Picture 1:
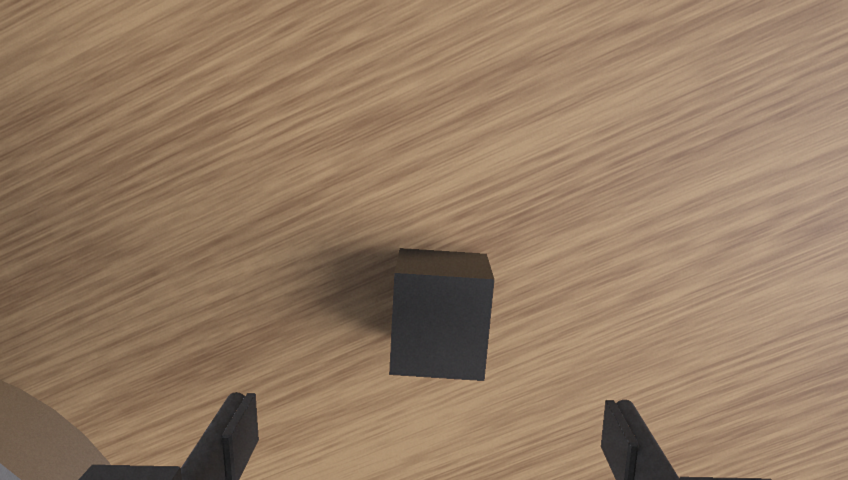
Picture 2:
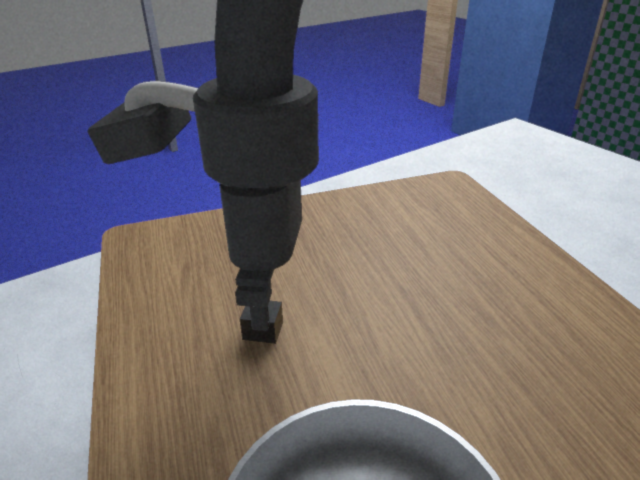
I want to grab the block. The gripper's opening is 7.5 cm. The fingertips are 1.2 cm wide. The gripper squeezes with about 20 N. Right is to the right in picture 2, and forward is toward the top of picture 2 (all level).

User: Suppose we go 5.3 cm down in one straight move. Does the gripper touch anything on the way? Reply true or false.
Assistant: true
